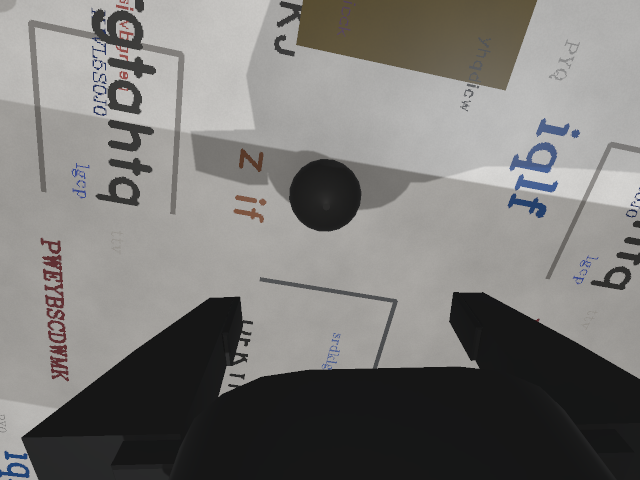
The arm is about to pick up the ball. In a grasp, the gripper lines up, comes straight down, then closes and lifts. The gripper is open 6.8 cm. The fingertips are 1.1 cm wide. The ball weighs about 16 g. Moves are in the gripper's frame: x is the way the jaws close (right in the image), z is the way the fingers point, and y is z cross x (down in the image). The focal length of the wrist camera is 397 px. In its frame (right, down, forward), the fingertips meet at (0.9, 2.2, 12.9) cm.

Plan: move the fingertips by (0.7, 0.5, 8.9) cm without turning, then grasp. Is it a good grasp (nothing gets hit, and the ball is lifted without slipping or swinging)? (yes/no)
no

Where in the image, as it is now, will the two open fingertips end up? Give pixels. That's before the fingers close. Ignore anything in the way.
(281, 227) and (408, 224)

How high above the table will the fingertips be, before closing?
1.7 cm

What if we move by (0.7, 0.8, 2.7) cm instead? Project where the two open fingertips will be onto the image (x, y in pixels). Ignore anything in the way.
(272, 290) and (444, 287)

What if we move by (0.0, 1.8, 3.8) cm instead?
(260, 298) and (417, 295)

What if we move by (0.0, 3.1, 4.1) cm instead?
(262, 318) and (413, 315)

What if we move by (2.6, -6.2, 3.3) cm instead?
(317, 100) and (515, 97)
